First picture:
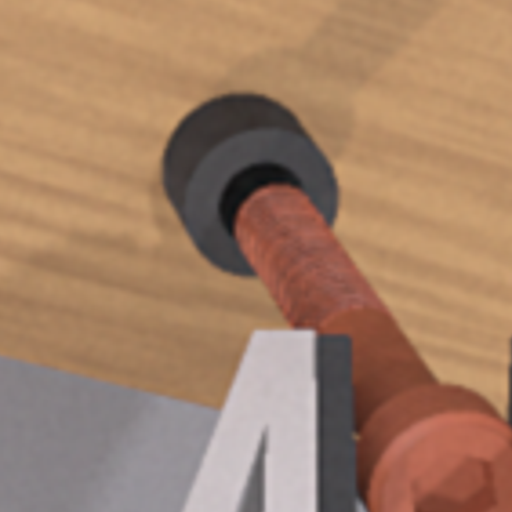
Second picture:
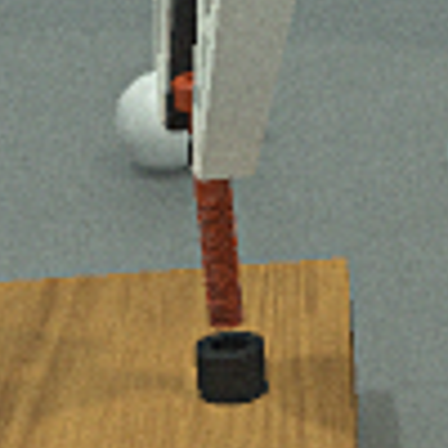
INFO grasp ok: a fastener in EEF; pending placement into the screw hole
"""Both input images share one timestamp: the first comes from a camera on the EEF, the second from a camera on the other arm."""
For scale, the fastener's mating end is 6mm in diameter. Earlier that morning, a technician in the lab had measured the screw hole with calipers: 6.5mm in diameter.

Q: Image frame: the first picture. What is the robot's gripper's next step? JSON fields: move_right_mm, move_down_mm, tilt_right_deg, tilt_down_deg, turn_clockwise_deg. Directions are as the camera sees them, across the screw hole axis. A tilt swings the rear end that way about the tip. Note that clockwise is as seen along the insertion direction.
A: {"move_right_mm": 0.0, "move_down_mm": 0.0, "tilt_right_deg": 0, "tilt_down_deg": 0, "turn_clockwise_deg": 0}
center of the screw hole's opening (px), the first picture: (262, 204)
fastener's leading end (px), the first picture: (275, 224)
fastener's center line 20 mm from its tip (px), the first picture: (351, 338)
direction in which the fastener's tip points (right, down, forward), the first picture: [-0.25, -0.36, 0.90]
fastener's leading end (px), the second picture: (226, 322)
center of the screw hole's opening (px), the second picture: (228, 344)
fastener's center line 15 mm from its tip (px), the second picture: (218, 235)
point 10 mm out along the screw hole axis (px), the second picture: (223, 287)
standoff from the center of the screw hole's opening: 3.9 mm
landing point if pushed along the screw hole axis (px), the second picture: (228, 344)
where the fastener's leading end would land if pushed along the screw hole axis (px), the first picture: (263, 204)
